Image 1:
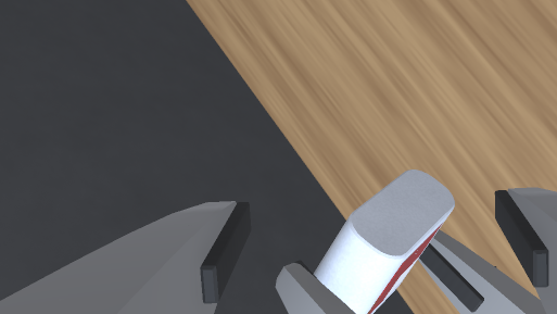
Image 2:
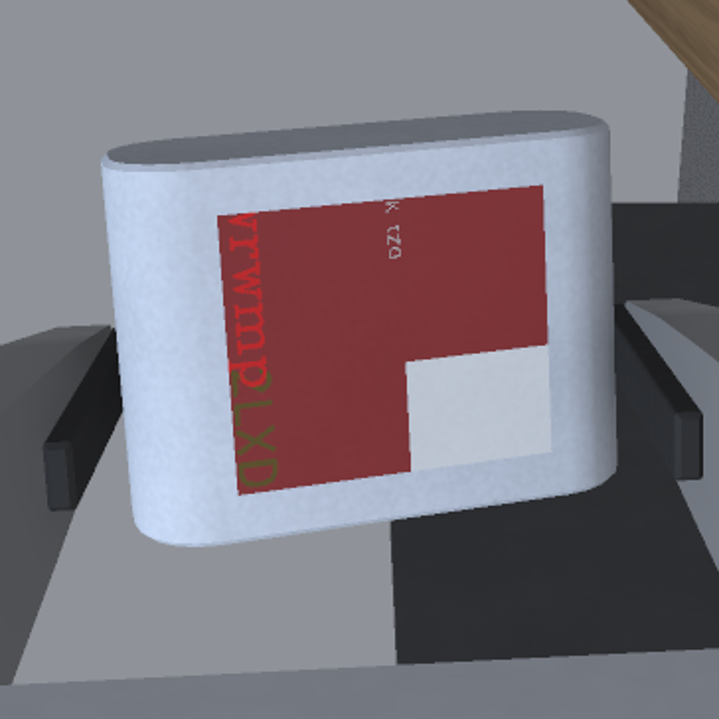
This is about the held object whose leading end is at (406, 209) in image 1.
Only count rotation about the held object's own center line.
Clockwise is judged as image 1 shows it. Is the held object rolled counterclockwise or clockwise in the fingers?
Counterclockwise
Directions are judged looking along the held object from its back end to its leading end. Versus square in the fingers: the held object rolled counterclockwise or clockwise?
Clockwise
